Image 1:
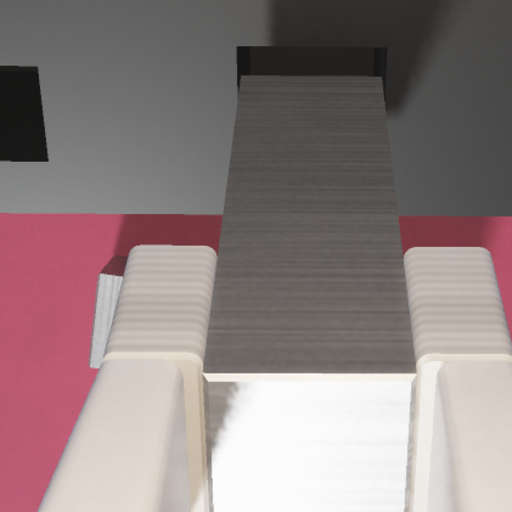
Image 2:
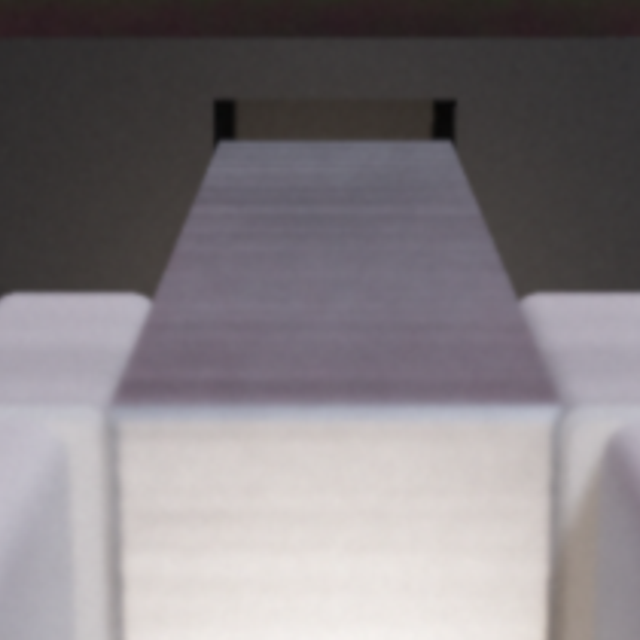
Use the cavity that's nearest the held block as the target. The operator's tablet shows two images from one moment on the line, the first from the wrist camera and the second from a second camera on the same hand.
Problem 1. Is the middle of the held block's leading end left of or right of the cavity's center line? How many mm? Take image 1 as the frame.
0 mm
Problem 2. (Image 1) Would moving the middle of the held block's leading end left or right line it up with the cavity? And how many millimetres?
0 mm
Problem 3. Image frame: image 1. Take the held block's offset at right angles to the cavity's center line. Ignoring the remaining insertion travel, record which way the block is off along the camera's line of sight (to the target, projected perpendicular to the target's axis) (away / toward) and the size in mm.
Toward, 1 mm
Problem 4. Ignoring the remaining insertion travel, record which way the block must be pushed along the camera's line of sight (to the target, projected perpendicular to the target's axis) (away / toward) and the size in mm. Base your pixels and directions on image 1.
Away, 1 mm
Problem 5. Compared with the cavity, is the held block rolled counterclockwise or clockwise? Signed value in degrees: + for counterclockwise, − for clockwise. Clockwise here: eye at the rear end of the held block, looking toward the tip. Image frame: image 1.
0
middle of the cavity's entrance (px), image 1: (311, 116)
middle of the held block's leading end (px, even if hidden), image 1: (311, 139)
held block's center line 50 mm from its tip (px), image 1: (309, 331)
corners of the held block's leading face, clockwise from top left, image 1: (245, 77), (377, 78), (373, 197), (247, 196)
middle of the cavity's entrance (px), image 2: (334, 219)
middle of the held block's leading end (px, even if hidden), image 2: (335, 253)
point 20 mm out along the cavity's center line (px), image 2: (335, 269)
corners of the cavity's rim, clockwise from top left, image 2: (213, 99), (456, 99), (452, 334), (216, 334)
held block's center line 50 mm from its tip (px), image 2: (335, 449)
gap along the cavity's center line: 10 mm
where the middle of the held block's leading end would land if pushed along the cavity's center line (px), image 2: (335, 229)
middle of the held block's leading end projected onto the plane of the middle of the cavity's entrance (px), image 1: (311, 111)
